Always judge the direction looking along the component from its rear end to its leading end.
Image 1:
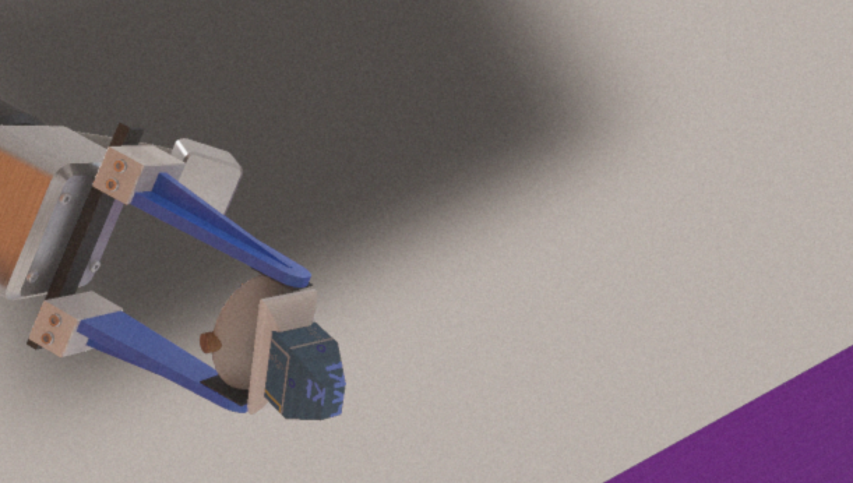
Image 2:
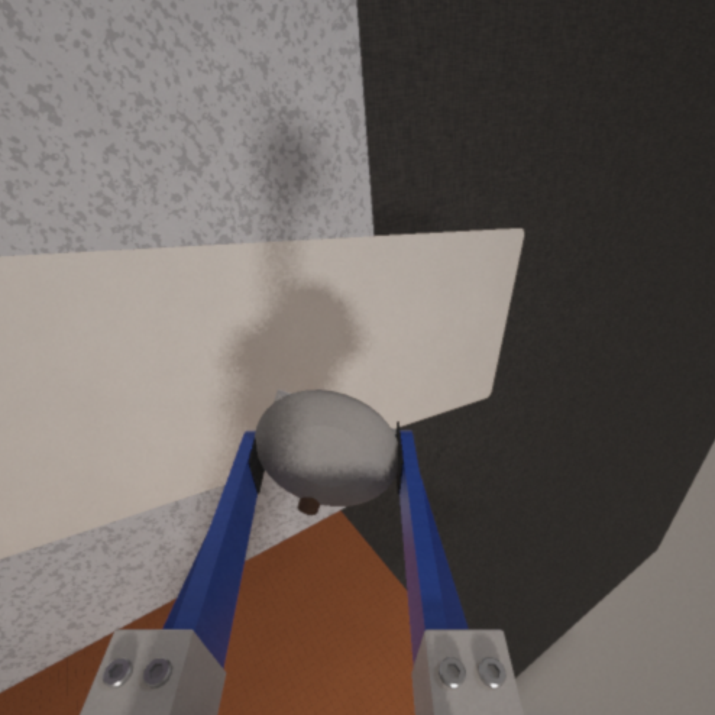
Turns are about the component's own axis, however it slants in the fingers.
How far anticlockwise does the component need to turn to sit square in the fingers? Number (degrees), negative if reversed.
+19
